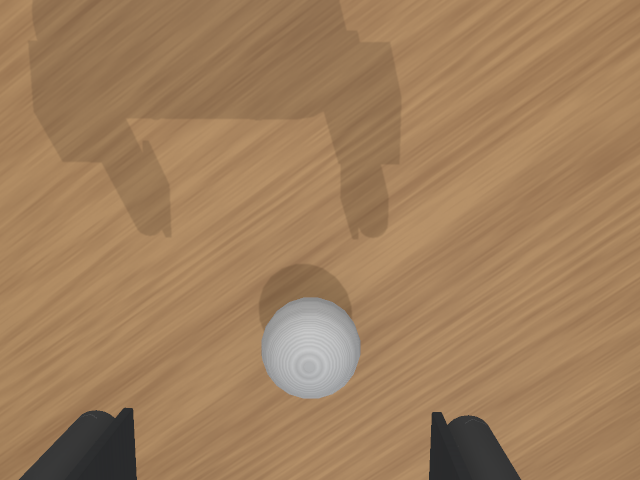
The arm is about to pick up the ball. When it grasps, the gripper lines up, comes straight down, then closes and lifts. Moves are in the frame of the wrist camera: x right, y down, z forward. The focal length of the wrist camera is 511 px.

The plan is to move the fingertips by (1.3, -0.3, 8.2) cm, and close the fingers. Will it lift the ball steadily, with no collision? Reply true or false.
true
